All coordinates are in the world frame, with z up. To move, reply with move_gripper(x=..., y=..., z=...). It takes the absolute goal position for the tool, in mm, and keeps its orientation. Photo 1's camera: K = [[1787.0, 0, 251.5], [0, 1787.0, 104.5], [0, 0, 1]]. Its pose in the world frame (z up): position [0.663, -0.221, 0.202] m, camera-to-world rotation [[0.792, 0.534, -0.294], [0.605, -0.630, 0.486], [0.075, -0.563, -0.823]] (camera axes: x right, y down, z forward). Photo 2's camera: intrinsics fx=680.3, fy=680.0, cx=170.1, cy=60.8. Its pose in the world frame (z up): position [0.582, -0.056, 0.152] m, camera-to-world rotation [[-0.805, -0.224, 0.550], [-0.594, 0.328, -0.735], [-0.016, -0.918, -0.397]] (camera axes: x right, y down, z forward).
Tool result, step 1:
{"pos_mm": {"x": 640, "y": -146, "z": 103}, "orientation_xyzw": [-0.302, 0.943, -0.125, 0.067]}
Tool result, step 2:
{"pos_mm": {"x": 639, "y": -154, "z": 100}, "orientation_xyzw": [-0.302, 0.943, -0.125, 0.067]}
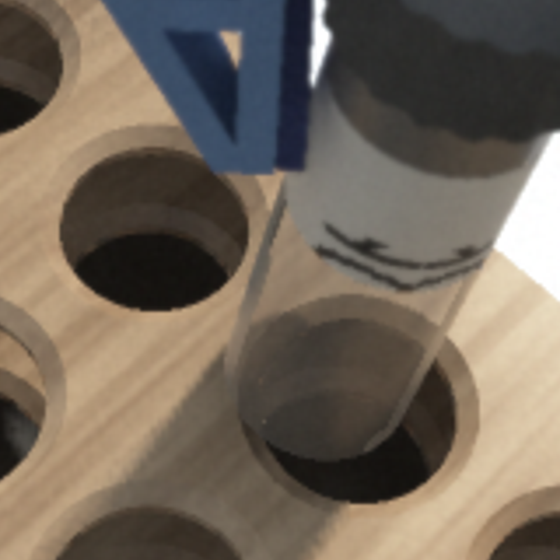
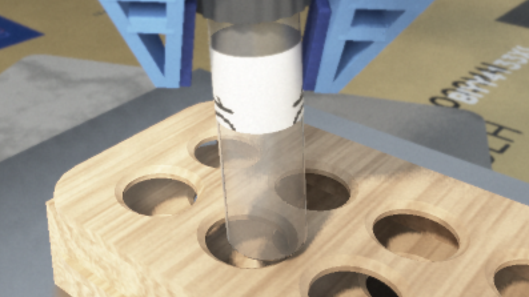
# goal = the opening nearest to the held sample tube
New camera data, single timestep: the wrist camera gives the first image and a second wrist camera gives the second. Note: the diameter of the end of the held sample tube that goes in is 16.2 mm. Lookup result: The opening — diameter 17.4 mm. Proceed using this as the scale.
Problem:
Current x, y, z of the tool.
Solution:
{"x": 639, "y": -154, "z": 100}

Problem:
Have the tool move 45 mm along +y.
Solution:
move_gripper(x=639, y=-109, z=100)

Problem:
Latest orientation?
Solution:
[-0.302, 0.943, -0.125, 0.067]

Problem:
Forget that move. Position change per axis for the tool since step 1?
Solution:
{"x": -1, "y": -8, "z": -3}
